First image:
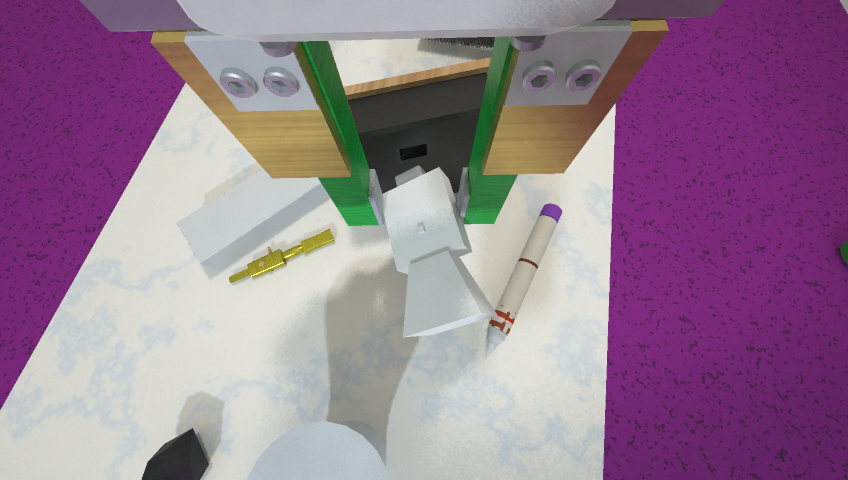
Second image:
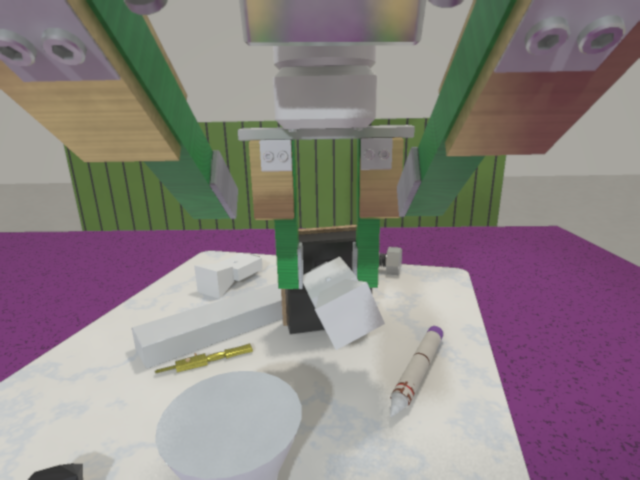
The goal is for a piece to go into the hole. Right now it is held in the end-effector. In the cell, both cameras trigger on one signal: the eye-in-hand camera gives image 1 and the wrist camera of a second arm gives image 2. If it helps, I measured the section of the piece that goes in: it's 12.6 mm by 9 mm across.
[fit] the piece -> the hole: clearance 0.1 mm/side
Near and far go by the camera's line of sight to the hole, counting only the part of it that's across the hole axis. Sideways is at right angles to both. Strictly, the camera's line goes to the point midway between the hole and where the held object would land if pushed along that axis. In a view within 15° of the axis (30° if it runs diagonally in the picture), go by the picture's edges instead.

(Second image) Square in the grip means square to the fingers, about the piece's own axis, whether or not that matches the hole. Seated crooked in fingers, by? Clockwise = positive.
-23°

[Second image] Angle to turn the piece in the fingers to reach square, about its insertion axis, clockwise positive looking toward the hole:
+23°

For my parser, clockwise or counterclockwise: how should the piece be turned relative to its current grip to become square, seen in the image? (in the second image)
clockwise

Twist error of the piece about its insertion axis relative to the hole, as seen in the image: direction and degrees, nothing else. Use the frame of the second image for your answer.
counterclockwise 23°

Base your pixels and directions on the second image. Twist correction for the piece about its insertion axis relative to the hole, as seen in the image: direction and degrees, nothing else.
clockwise 23°

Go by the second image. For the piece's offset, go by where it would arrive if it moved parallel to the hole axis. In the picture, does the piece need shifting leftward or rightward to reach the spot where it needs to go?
It needs shifting rightward.

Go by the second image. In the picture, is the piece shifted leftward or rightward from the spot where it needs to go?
It's shifted leftward.

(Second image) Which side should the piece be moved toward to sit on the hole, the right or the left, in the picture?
right

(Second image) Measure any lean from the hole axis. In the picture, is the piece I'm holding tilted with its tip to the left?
Yes

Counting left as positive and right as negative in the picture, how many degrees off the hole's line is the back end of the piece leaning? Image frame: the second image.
-2°

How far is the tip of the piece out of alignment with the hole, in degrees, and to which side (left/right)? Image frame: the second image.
2 degrees, left

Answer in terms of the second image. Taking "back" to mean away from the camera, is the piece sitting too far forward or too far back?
too far forward

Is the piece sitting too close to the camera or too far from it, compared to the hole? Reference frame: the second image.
Too close
